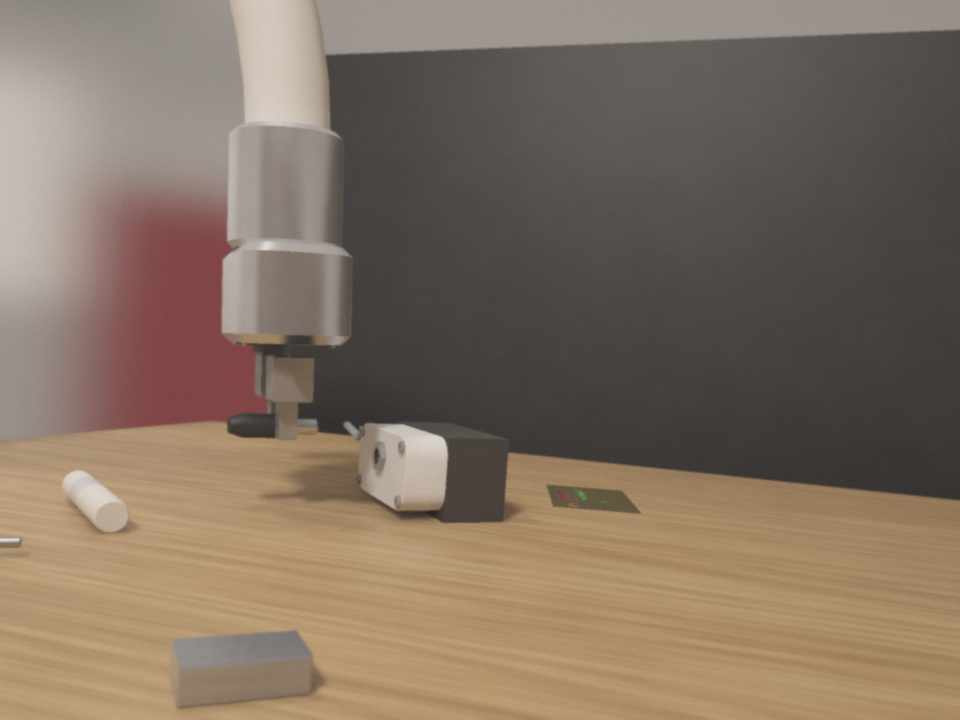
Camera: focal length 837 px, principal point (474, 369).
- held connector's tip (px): (316, 427)
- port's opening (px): (376, 456)
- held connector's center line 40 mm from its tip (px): (243, 425)
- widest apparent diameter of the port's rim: 17 px
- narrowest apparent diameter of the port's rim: 5 px
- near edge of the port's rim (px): (378, 456)
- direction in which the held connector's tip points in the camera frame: [0.87, 0.06, 0.48]
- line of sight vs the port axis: 72 deg
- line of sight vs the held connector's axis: 72 deg
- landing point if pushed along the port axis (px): (375, 429)
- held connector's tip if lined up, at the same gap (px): (316, 455)
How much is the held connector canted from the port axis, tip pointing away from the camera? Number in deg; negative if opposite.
5
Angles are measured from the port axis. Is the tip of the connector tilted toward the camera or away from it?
away
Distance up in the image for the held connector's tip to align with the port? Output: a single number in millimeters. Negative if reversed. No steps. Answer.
-15
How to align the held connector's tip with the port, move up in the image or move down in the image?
down
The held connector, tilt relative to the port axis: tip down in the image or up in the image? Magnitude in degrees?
0 deg
